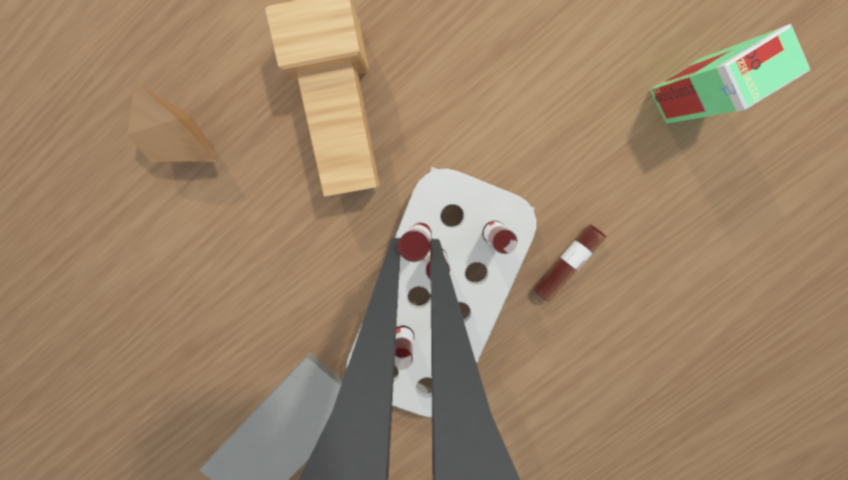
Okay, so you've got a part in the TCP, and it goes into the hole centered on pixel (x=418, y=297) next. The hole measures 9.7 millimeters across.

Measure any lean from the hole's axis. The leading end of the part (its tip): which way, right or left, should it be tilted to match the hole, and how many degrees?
Left, 3°
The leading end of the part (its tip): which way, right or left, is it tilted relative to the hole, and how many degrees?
Right, 3°
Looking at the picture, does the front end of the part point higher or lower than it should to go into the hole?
lower
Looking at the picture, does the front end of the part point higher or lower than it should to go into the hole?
lower
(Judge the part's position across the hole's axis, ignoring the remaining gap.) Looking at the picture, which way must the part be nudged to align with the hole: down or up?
Down
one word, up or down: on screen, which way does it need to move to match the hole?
down
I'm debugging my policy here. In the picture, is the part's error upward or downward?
Upward
